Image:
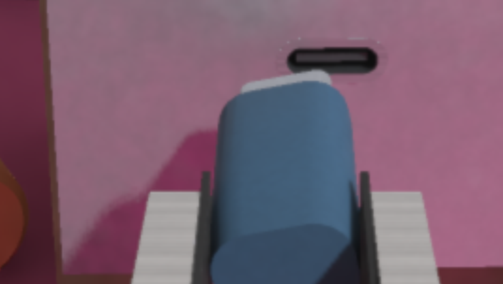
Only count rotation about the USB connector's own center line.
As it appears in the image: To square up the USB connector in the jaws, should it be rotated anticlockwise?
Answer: no
